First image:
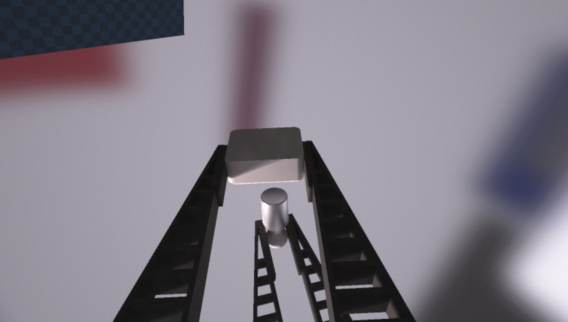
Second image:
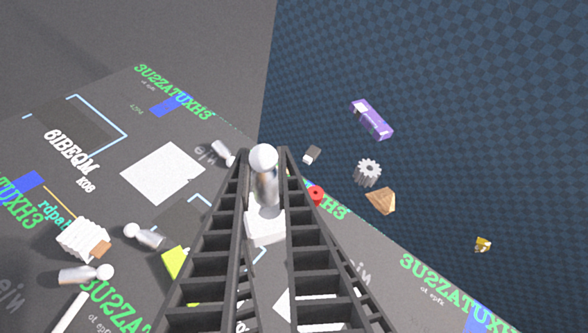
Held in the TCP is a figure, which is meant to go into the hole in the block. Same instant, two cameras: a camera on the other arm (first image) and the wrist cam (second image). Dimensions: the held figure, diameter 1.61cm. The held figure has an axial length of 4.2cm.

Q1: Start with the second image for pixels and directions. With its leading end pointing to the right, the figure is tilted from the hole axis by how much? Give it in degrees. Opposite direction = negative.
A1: 0
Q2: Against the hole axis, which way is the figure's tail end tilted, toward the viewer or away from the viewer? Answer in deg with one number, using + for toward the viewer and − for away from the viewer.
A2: 0
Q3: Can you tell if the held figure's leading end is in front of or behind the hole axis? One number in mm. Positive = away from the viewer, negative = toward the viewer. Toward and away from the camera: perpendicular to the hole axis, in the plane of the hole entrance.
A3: -2.3
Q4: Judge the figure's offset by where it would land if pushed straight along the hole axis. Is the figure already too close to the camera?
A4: Yes
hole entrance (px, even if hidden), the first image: (271, 167)
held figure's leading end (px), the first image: (274, 195)
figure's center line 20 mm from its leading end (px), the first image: (275, 220)
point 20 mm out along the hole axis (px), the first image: (273, 194)
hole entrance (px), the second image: (269, 208)
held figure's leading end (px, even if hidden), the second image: (267, 195)
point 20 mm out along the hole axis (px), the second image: (267, 191)
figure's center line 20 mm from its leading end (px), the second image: (265, 175)
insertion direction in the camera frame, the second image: [0.00, 0.59, 0.81]
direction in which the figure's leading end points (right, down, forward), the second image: [0.00, 0.59, 0.80]
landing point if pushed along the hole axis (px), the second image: (269, 211)
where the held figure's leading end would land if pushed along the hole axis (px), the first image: (272, 169)
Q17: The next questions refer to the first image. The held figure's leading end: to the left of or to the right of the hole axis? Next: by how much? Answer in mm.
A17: 0.5 mm right
